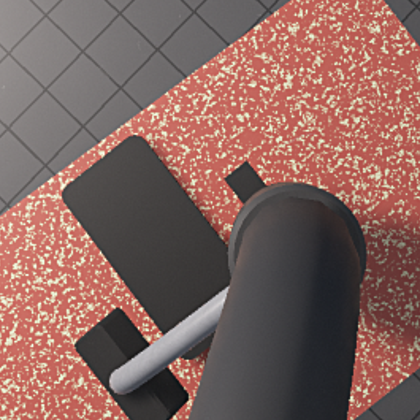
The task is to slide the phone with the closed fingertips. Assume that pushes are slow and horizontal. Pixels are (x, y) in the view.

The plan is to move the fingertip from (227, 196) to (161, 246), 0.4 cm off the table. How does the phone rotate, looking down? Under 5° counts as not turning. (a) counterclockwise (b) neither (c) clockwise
b
